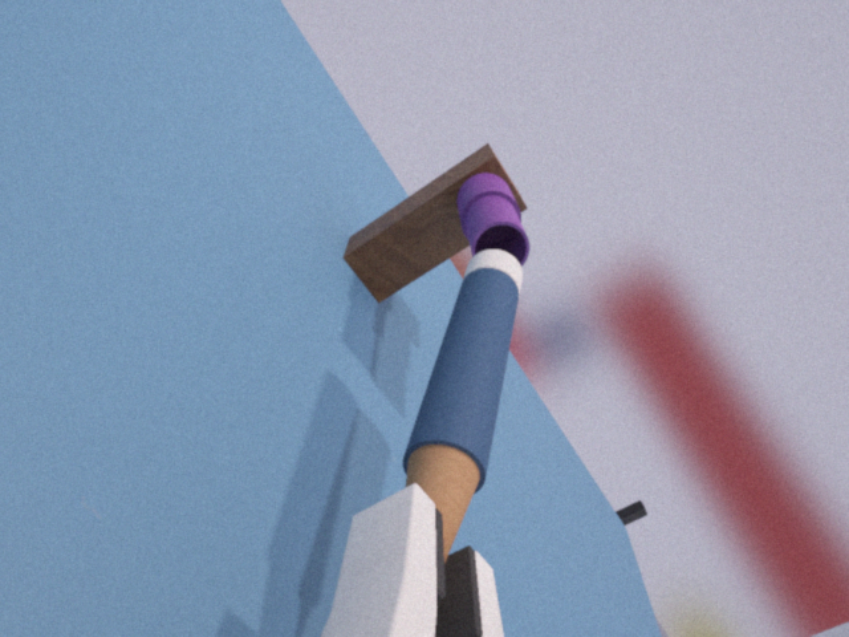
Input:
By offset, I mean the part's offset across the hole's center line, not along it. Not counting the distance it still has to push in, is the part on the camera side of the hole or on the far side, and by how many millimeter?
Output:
On the camera side, 2.4 mm.

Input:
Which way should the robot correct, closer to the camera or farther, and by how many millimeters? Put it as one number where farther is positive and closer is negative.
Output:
+2.4 mm

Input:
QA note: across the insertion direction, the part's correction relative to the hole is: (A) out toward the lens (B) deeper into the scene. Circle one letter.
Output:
B

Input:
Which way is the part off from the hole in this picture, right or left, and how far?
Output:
Left, 4.3 mm

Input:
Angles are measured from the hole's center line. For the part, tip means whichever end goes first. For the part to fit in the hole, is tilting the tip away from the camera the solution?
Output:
Yes

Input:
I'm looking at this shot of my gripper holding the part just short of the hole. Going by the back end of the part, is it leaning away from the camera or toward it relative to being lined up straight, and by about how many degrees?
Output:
Away from the camera, 4°

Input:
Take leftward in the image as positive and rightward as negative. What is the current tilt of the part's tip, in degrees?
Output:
-15°
